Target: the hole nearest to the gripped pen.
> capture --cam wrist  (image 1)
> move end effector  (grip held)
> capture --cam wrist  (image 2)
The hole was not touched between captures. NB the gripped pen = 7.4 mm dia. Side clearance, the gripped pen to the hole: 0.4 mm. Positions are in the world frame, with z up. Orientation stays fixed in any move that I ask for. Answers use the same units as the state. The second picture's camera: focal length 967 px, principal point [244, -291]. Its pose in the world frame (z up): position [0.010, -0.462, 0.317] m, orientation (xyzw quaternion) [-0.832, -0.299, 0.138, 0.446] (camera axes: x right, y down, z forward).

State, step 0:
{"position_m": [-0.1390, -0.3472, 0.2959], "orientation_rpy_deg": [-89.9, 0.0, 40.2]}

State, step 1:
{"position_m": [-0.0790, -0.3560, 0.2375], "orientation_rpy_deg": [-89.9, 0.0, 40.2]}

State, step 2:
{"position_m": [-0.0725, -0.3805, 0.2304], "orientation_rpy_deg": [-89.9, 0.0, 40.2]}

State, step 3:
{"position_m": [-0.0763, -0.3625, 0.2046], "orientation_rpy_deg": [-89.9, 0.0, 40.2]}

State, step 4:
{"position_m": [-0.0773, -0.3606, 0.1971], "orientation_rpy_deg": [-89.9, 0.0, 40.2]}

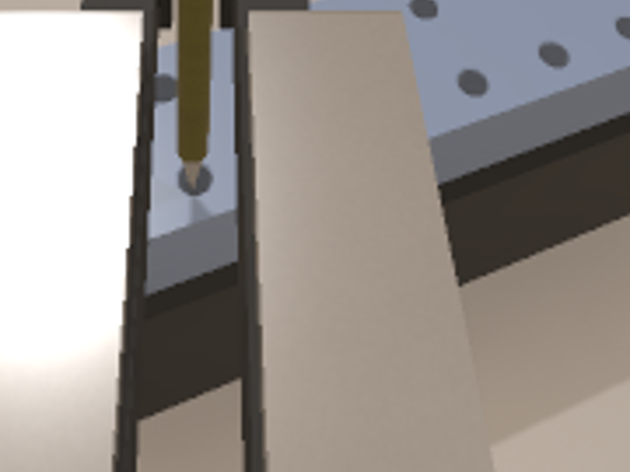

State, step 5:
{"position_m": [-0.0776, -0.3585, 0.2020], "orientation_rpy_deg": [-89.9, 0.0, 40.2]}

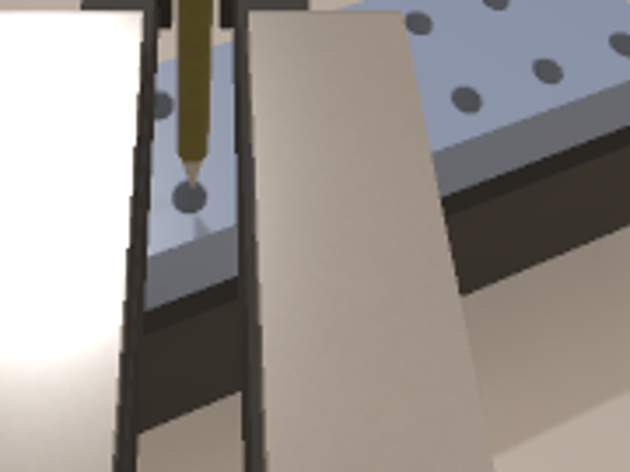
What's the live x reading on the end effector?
-0.0776 m

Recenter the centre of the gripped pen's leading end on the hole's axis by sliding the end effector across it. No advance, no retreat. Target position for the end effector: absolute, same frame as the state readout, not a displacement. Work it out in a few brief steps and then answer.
Now at [-0.0776, -0.3585, 0.2020]
Move by [-0.0015, 0.0009, 0.0000]
x: -0.0776 - 0.0015 = -0.0791
y: -0.3585 + 0.0009 = -0.3576
z: 0.2020 + 0.0000 = 0.2020
Answer: [-0.0791, -0.3576, 0.2020]

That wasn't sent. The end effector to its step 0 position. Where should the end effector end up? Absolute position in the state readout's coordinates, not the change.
[-0.1390, -0.3472, 0.2959]
